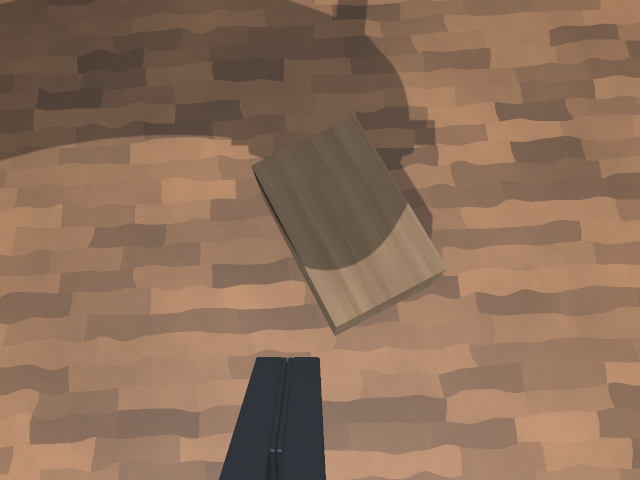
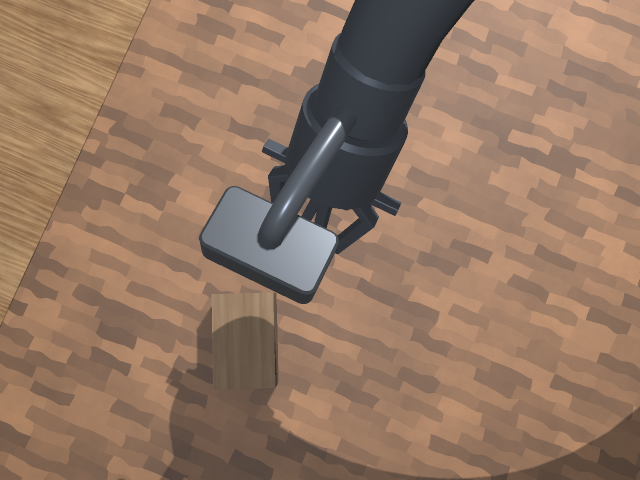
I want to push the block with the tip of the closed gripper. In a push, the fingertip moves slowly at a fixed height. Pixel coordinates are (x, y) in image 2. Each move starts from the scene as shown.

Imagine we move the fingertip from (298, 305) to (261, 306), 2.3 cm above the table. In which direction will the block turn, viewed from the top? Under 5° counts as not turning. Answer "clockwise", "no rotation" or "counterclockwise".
counterclockwise

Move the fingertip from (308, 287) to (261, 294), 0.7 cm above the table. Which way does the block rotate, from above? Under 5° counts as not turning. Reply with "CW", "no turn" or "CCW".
CCW

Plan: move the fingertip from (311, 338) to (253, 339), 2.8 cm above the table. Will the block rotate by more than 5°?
No.
